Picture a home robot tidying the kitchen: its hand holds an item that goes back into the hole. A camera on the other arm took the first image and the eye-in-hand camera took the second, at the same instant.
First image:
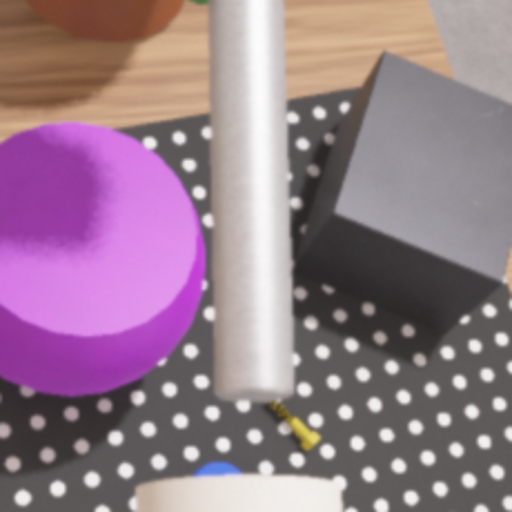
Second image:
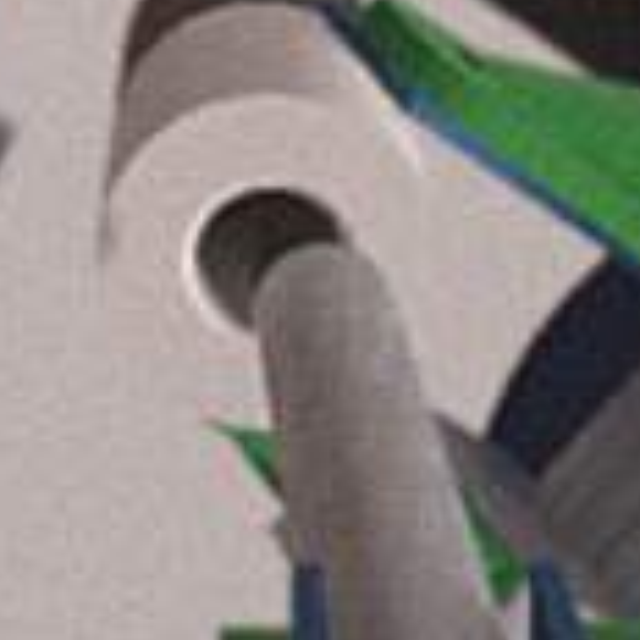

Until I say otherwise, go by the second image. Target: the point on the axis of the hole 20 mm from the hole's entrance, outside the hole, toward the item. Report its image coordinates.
(278, 361)
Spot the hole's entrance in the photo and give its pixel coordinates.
(269, 264)
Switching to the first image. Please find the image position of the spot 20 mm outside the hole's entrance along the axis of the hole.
(234, 314)
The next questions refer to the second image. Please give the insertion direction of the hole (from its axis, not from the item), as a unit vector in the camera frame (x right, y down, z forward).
[0.03, -0.21, 0.98]
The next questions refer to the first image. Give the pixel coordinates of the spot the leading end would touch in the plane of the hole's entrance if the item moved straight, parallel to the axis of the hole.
(256, 486)
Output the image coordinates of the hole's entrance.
(237, 488)
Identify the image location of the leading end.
(254, 397)
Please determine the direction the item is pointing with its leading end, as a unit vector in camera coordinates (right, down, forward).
[0.01, 0.99, -0.12]
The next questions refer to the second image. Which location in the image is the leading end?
(323, 309)
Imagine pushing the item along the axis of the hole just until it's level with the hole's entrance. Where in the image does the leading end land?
(316, 264)
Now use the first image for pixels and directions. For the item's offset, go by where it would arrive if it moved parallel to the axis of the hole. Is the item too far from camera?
No
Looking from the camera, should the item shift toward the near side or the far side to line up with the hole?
Far side
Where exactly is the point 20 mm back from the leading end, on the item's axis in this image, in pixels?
(250, 221)
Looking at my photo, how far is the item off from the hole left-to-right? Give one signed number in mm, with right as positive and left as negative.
+2 mm
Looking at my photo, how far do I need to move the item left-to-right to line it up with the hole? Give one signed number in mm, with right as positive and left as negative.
-2 mm
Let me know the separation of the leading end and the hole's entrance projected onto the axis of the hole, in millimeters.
10
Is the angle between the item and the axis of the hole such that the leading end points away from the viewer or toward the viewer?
away
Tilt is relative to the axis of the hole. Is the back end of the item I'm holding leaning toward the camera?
Yes.
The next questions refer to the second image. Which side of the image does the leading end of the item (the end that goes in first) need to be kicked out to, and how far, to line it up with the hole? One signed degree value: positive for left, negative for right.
-2°
